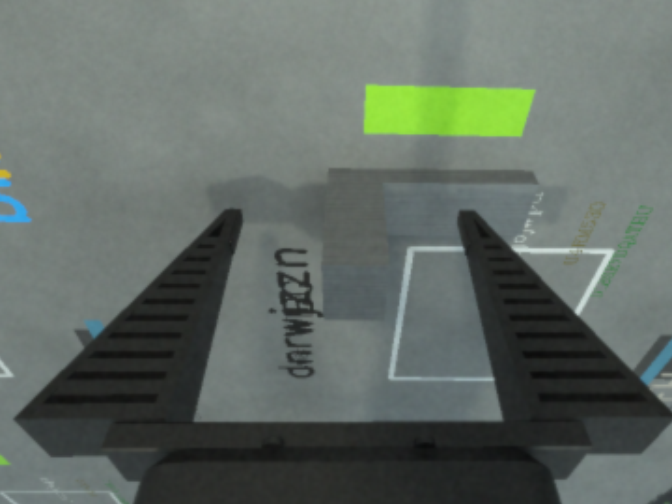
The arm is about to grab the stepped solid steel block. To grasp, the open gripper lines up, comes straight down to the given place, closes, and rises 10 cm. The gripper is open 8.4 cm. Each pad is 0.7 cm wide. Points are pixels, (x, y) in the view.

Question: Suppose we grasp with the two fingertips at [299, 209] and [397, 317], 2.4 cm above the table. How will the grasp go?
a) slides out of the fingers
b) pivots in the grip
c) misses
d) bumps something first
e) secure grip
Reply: a
